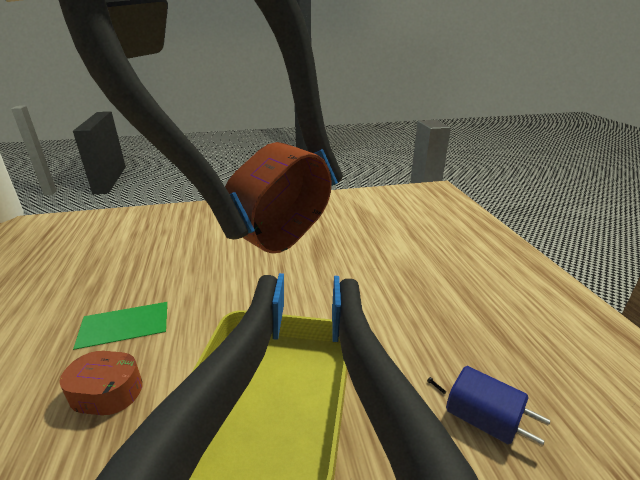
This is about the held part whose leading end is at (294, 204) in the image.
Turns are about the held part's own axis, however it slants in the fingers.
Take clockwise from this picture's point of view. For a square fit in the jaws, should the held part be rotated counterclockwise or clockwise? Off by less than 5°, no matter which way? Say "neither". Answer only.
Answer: Clockwise
